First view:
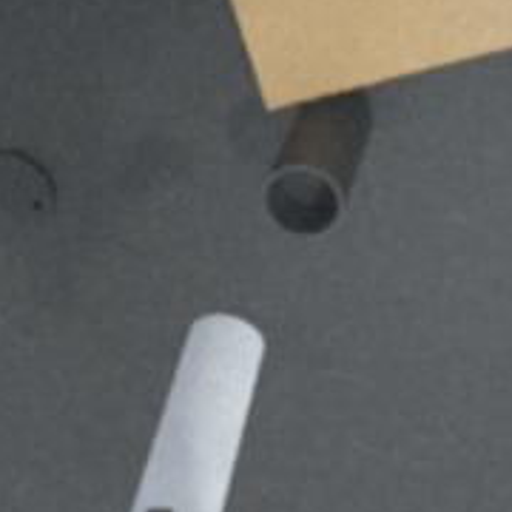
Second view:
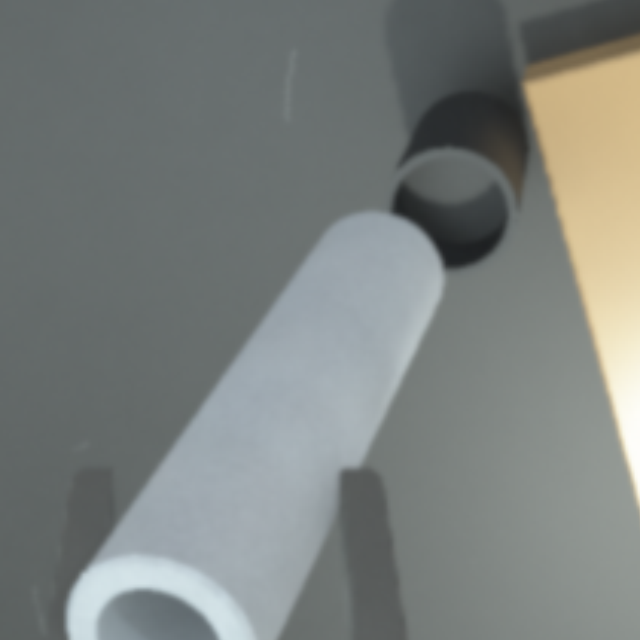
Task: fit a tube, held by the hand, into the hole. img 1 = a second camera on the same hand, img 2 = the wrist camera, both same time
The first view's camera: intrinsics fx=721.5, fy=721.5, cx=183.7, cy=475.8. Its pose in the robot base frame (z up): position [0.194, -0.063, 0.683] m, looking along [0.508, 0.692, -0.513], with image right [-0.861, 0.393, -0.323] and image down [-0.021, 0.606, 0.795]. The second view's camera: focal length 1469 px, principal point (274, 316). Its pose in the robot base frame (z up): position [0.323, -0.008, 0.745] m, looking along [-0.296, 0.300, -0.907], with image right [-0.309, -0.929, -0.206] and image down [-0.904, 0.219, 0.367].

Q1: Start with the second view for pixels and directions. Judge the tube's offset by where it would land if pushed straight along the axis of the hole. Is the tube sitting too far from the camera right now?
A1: No
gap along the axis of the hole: 45 mm
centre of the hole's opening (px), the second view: (449, 214)
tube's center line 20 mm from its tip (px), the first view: (205, 413)
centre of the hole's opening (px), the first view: (301, 203)
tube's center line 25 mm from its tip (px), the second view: (325, 362)
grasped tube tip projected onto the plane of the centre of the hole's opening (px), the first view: (277, 217)
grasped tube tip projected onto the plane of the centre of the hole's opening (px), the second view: (419, 174)
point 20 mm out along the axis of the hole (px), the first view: (281, 255)
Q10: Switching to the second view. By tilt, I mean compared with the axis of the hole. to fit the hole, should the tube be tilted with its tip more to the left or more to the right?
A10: left
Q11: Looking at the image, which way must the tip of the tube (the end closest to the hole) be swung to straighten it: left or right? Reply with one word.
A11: left
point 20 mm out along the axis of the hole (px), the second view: (435, 256)
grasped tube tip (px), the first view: (226, 340)
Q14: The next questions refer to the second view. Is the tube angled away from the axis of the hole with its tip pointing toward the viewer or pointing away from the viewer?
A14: toward
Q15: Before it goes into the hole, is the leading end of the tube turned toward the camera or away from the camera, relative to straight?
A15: toward
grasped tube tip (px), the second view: (377, 274)
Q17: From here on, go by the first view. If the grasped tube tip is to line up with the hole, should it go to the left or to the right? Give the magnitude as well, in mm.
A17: 4 mm right
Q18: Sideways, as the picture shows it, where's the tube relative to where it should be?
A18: Too far left
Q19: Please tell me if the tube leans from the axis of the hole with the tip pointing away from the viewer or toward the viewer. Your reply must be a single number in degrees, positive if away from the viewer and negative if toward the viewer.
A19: -3.7
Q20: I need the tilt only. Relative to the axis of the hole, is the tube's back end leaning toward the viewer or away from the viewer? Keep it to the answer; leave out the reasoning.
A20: away
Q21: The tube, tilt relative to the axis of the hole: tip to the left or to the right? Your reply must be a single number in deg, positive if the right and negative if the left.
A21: -5.2
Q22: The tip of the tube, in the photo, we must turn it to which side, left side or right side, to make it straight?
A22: right
